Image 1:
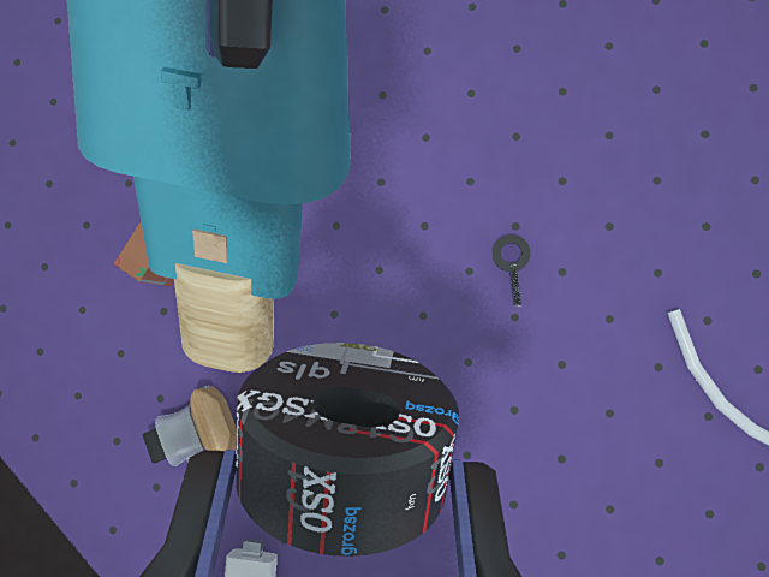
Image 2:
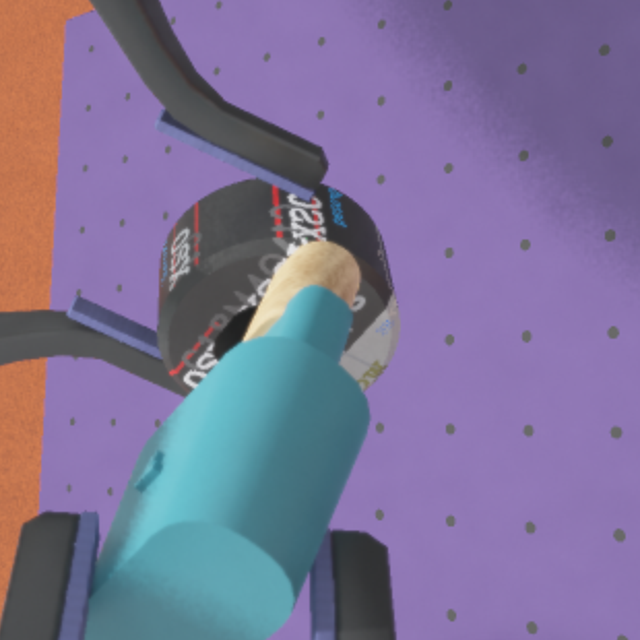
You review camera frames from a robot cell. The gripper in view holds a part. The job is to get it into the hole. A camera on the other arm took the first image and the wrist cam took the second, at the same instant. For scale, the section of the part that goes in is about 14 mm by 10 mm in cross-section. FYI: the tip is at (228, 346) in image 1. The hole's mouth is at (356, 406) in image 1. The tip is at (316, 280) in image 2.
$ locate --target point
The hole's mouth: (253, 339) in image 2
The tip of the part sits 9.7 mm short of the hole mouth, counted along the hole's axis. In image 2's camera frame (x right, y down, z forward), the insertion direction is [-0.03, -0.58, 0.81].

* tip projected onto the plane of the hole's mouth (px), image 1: (227, 398)
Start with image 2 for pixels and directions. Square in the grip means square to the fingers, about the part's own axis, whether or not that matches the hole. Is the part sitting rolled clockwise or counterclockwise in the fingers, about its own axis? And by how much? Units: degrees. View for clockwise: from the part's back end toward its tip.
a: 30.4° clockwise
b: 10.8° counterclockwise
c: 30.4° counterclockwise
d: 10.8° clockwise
a
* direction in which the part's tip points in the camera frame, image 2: [0.27, -0.47, 0.84]
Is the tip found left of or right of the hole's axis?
right
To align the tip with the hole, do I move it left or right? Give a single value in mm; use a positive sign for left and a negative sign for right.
9.7
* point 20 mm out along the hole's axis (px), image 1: (367, 295)
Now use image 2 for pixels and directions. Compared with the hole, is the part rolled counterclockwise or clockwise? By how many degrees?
0.5° clockwise
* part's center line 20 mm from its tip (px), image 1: (222, 247)
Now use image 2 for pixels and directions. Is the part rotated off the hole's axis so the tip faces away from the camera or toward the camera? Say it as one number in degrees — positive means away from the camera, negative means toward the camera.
8.5
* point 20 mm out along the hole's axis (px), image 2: (260, 436)
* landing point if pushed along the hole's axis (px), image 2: (310, 237)
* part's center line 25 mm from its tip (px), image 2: (271, 388)
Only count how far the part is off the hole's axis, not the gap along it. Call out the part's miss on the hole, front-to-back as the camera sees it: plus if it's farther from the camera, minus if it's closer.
-18.3 mm
